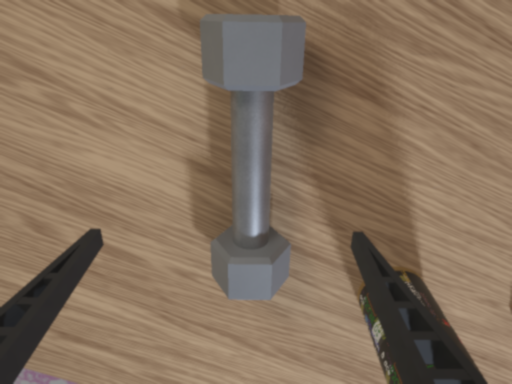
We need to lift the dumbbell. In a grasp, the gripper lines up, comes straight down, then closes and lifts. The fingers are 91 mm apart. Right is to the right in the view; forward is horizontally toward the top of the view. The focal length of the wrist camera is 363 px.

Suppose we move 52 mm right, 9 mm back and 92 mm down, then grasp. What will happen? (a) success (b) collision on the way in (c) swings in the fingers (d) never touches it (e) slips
b

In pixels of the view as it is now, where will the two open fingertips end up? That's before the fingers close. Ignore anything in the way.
(250, 165) and (400, 167)

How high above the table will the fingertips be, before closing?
22 mm
